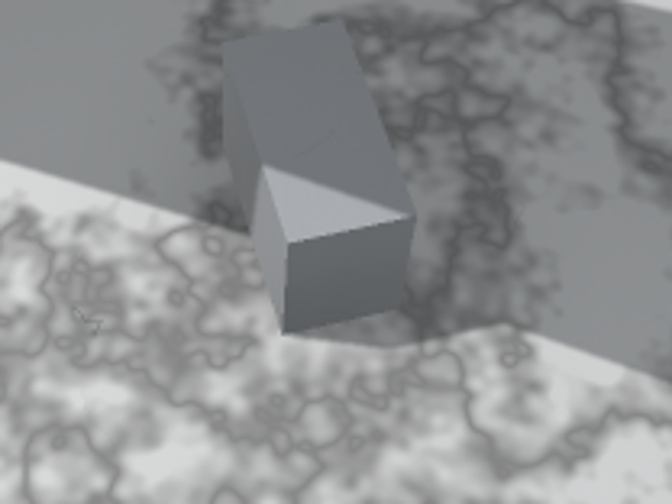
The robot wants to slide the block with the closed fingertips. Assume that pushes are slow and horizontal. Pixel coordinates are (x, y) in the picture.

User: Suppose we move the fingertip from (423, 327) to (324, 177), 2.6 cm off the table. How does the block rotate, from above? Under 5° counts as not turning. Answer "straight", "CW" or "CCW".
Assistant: straight
